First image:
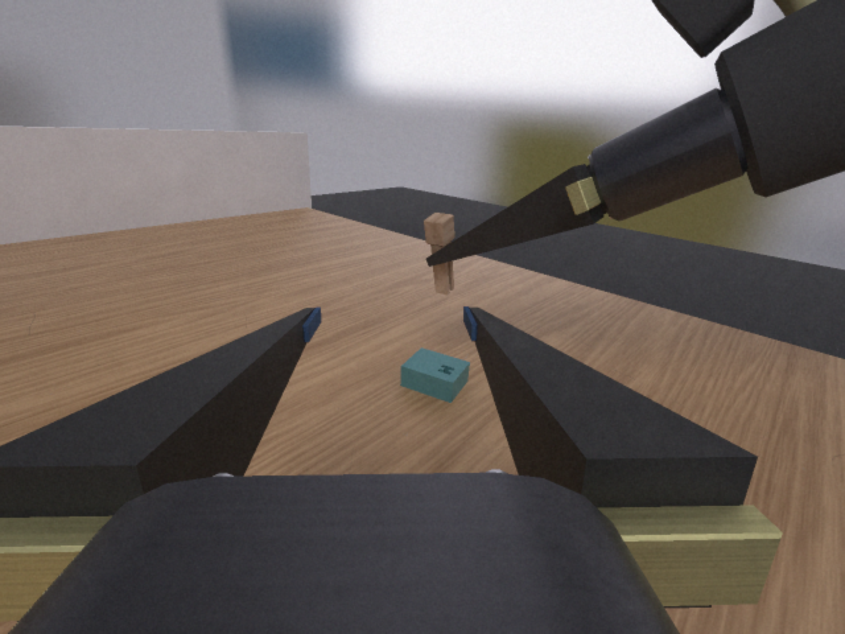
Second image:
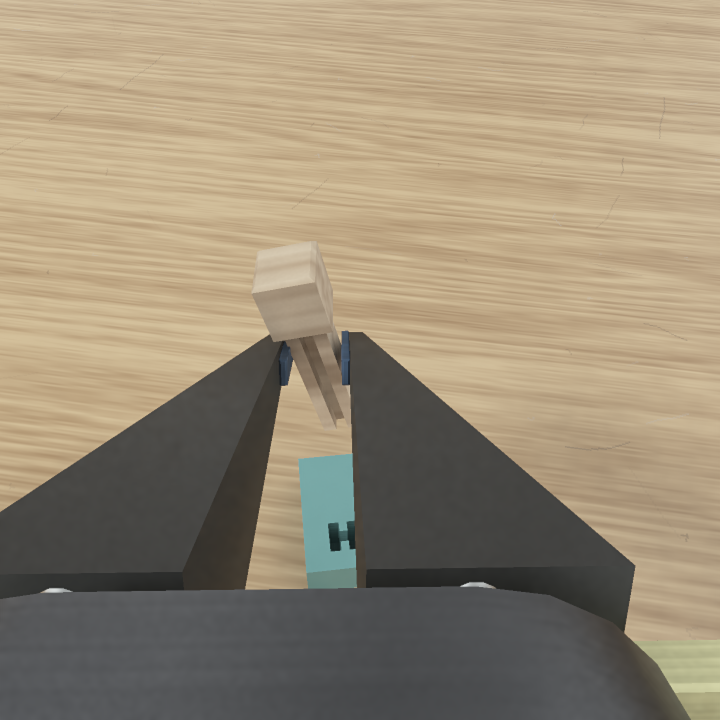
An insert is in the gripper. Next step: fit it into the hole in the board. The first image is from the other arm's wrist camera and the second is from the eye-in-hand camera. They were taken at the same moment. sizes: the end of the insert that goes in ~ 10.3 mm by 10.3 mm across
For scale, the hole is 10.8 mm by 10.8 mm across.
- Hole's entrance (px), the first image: (446, 369)
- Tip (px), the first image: (445, 290)
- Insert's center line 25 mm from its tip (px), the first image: (442, 260)
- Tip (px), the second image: (342, 413)
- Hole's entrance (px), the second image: (344, 535)
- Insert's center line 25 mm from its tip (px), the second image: (320, 357)
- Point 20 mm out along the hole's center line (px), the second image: (344, 510)
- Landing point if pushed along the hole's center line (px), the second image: (342, 518)
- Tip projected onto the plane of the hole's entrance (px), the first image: (438, 367)

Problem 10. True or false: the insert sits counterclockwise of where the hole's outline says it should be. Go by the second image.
False.

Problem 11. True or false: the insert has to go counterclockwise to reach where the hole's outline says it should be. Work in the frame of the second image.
True.

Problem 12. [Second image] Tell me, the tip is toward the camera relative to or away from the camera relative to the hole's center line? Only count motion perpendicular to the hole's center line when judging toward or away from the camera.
Away

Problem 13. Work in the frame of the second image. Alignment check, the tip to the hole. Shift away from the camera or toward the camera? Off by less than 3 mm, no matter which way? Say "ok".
Toward

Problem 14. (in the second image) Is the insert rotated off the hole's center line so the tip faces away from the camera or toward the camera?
Toward

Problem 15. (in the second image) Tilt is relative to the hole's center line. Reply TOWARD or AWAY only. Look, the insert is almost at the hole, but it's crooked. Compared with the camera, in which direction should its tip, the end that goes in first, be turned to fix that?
AWAY

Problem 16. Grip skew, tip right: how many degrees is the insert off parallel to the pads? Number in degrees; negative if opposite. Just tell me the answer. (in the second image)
+13

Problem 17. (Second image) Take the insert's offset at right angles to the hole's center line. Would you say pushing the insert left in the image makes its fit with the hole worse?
Yes

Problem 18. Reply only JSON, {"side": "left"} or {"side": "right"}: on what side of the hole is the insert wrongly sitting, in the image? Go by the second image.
{"side": "left"}

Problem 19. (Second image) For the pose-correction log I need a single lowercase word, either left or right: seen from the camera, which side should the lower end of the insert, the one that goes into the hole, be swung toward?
left

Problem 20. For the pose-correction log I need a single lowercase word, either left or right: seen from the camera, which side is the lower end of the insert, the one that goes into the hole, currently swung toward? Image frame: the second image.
right

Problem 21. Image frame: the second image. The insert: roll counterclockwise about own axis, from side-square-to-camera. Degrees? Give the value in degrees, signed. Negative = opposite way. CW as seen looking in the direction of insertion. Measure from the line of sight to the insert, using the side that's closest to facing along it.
-17

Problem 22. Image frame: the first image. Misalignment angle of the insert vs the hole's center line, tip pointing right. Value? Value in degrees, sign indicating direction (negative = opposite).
+8

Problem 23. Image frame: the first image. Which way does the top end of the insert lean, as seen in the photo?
Left

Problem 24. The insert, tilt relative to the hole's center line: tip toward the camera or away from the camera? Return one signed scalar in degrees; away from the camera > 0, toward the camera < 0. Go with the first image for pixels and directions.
+11

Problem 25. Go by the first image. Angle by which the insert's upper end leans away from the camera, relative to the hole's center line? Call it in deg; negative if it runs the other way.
-11
